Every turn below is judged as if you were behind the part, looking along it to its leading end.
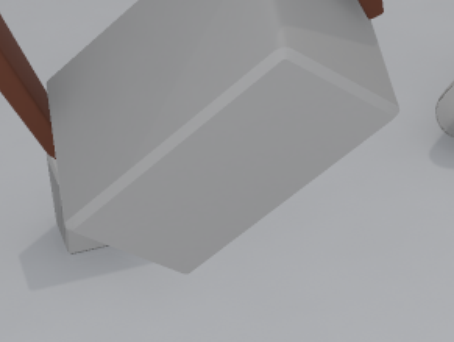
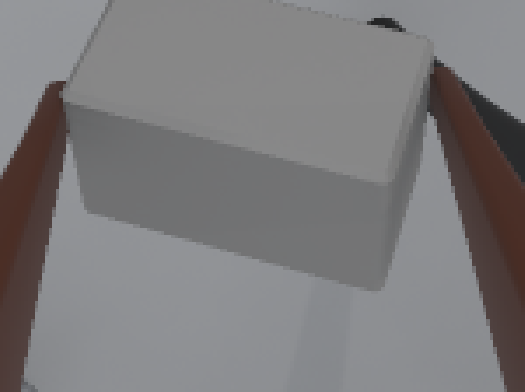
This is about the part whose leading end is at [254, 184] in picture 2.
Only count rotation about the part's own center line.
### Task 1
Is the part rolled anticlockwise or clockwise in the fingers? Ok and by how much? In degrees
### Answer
clockwise, 20°
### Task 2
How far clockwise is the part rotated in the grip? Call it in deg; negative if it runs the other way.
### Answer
20
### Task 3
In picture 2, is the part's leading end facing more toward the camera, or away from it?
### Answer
away
